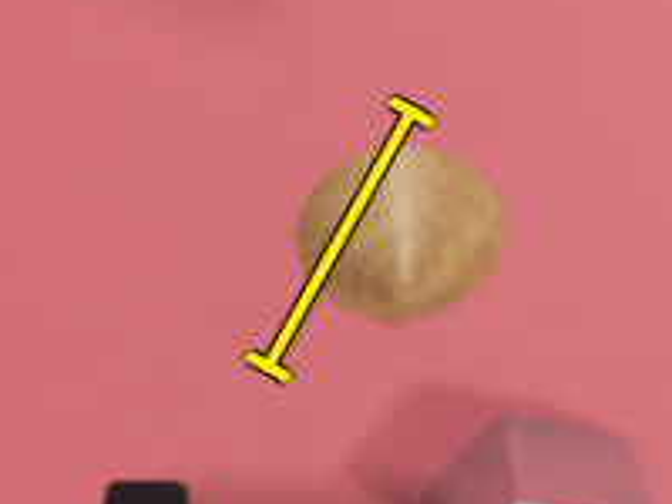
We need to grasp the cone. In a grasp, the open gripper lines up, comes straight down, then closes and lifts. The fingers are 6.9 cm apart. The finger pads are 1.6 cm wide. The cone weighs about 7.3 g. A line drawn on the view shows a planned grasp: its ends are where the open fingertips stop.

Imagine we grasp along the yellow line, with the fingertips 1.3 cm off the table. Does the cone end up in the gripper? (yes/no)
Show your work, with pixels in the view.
Open fingertips: (268, 366) and (411, 111)
Way in: clear.
The fingers overlap it by 0.2 cm from their tips.
They meet a corner or a slope.
That's too steep for friction to hold.
Answer: no
